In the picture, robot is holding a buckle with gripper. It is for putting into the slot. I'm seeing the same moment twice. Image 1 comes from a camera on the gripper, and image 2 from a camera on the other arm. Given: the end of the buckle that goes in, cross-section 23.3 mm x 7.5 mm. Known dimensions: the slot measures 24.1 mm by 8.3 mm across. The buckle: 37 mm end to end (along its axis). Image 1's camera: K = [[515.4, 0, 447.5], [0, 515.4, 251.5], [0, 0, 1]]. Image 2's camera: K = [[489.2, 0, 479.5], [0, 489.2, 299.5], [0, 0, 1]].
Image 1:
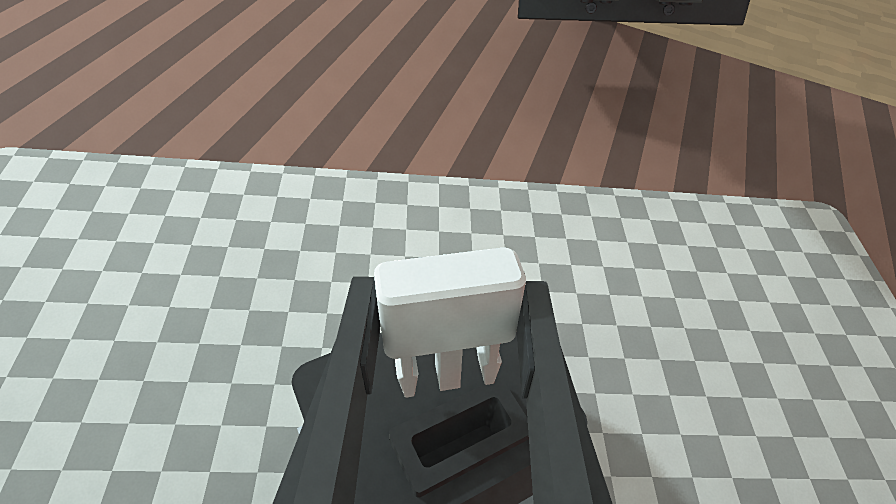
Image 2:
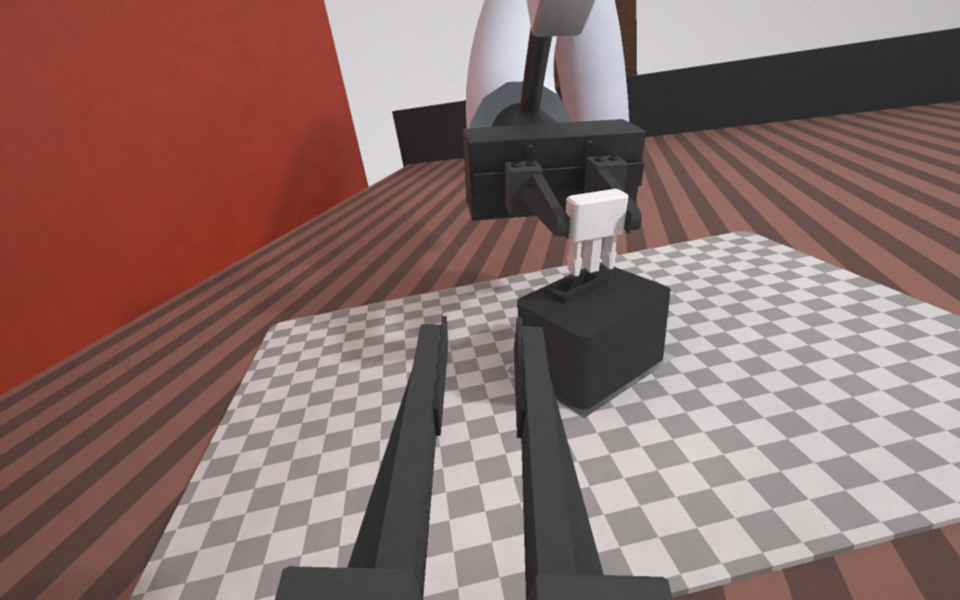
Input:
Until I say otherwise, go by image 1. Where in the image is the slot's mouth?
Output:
[462, 430]

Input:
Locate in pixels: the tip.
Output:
[447, 376]

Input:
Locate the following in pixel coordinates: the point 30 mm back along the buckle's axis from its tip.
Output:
[449, 295]

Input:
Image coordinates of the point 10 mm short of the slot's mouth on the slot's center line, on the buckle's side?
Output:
[466, 413]

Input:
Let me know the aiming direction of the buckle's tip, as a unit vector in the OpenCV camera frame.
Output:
[-0.01, 0.69, 0.72]

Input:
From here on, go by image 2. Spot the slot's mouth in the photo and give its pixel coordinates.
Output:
[576, 281]

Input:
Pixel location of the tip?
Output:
[590, 269]

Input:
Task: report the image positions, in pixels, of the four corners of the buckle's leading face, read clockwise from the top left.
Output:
[567, 269], [605, 262], [613, 268], [574, 276]

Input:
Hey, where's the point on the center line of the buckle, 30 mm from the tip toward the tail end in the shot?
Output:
[596, 210]

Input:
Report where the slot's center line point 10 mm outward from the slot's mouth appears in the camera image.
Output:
[576, 264]

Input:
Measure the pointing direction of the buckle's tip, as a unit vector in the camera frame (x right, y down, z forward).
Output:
[0.03, 0.85, 0.52]

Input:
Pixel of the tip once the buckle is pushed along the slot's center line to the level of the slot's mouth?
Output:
[590, 288]

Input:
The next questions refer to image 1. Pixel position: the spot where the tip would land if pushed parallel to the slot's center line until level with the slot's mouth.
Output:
[444, 396]

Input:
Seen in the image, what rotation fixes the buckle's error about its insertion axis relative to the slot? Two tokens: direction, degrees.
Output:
anticlockwise 18

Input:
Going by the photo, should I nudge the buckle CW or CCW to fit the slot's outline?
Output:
Nudge it 18° CCW.

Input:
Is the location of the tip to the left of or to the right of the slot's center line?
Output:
left

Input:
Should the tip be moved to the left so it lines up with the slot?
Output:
no

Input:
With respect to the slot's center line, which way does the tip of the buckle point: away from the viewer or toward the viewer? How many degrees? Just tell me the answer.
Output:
toward, 2°

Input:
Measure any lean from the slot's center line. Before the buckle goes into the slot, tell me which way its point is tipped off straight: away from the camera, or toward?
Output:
Toward

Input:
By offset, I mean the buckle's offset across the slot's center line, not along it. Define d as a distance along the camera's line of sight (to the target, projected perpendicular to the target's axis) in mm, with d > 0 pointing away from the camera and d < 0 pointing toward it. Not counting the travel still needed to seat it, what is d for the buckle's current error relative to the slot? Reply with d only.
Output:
7.7

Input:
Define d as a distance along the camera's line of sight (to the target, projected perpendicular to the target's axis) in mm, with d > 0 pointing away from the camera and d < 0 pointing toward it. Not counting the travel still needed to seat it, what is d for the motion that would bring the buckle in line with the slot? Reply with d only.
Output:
-7.7

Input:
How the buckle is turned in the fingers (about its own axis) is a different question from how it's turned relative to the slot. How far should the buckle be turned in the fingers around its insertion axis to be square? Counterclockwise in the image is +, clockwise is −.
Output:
-12°

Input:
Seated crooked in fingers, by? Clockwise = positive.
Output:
-12°

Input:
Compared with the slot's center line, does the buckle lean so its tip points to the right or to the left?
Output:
right
